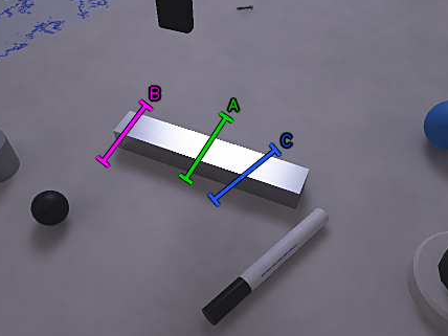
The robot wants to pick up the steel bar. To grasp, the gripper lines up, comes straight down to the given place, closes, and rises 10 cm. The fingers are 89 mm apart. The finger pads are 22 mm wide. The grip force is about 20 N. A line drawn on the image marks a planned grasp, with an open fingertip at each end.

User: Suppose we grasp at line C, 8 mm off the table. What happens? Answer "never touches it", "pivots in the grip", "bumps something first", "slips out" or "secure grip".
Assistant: pivots in the grip
